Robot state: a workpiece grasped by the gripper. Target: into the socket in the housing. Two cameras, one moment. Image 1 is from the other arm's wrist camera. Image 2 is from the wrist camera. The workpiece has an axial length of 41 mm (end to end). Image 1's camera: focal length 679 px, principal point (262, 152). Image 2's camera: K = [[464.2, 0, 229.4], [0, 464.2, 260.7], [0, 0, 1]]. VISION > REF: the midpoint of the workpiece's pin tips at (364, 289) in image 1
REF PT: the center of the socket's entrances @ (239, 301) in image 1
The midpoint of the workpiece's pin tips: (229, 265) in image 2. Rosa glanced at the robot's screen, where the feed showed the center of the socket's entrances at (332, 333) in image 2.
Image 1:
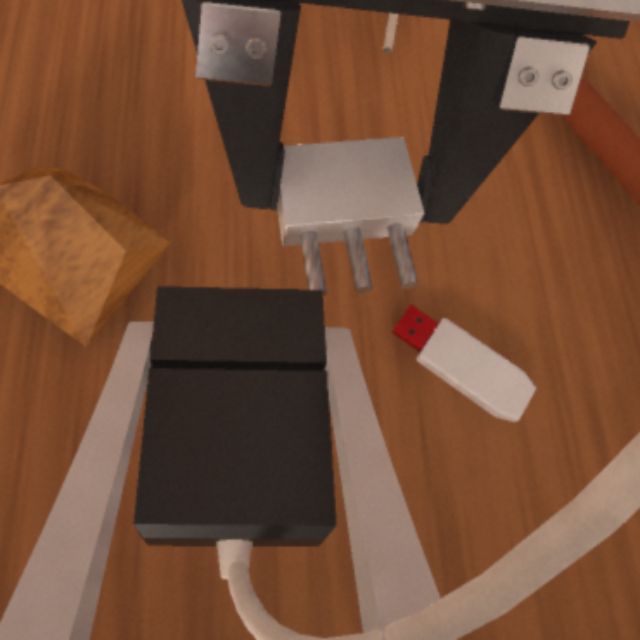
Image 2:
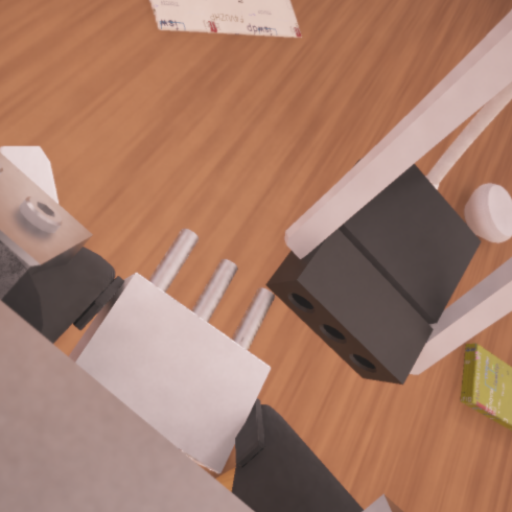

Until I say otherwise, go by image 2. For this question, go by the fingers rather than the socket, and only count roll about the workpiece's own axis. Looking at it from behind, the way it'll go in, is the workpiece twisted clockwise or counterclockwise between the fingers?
clockwise
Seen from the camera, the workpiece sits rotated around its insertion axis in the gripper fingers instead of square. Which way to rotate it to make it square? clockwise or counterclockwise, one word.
counterclockwise
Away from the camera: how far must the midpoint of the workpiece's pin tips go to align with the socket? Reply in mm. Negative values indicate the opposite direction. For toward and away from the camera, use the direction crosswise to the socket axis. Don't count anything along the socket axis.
10
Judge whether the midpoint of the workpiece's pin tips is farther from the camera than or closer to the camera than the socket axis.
Closer
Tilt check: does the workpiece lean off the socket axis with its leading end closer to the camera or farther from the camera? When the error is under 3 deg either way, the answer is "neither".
neither
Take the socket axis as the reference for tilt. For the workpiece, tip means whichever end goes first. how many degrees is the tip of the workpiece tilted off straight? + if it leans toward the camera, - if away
-2°
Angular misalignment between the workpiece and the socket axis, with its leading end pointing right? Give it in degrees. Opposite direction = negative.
-8
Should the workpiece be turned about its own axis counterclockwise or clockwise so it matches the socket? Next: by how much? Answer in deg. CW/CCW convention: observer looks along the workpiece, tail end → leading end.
1 deg counterclockwise
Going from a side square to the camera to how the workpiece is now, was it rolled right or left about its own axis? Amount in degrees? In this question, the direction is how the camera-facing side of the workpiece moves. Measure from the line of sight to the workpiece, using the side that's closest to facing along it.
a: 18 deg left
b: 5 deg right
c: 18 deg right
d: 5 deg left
c
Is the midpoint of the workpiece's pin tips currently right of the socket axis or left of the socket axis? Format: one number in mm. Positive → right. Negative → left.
-30
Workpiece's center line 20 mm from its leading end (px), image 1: (349, 219)
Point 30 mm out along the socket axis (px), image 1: (241, 199)
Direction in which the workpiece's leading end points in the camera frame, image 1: [0.12, 0.85, -0.52]
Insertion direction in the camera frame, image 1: [0.00, 0.80, -0.60]
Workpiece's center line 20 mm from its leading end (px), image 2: (188, 336)
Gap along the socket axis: 5 mm
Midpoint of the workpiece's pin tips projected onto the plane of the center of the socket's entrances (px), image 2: (241, 250)
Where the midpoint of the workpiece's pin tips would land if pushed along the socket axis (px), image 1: (366, 308)
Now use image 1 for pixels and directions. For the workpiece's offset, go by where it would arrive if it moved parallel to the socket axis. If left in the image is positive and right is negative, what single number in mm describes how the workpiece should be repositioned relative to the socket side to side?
+31 mm
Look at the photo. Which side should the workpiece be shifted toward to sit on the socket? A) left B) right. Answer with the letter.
A
